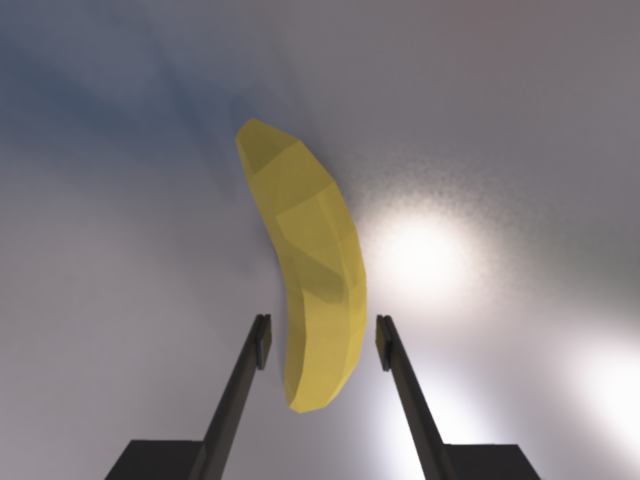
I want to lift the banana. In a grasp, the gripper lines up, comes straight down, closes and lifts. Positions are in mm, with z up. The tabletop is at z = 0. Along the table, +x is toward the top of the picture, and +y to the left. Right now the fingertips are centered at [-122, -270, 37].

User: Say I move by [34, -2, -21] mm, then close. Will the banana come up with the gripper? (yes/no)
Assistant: no

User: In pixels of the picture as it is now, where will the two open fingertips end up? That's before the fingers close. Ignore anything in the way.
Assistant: [281, 222] and [376, 222]

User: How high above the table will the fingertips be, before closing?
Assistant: 17 mm
